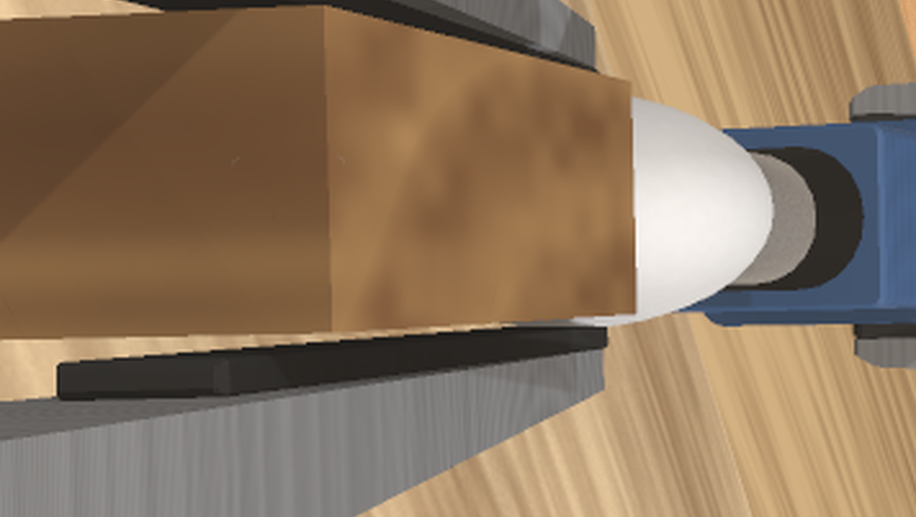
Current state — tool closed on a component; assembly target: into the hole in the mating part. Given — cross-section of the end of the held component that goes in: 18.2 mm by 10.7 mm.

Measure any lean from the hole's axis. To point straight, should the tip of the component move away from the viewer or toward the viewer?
toward
